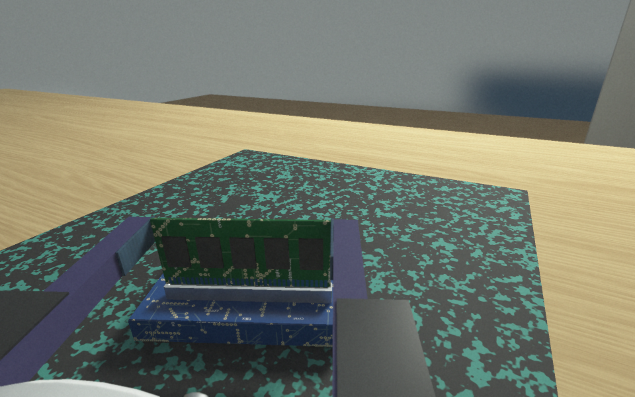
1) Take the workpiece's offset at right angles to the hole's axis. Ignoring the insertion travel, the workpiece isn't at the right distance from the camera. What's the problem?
It's too close to the camera.
